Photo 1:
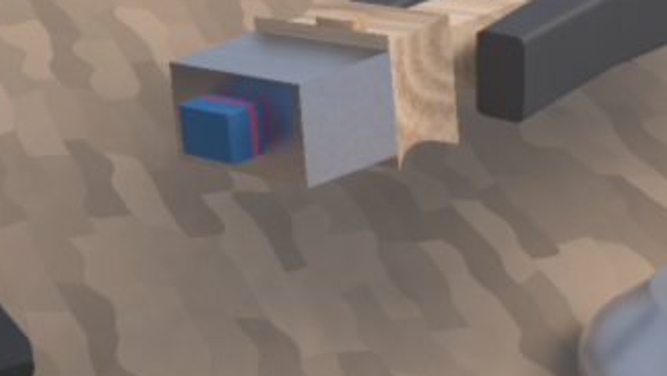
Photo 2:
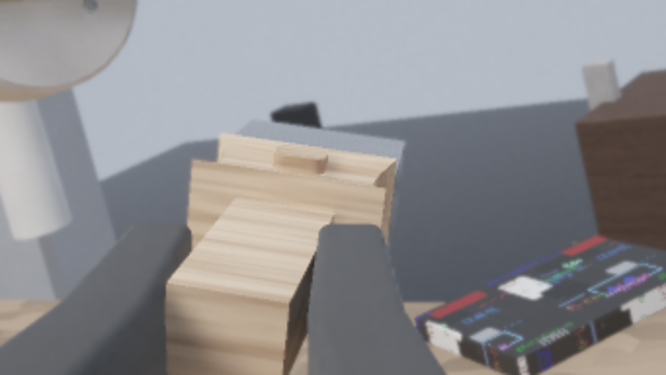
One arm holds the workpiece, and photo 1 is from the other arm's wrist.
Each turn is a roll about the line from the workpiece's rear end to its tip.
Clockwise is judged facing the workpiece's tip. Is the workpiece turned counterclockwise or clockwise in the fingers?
counterclockwise

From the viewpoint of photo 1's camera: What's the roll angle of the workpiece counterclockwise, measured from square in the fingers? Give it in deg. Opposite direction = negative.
6

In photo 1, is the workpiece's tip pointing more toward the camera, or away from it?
toward

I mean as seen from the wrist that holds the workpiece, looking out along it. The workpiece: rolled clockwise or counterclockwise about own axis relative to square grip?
clockwise

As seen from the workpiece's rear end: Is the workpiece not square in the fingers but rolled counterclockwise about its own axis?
no
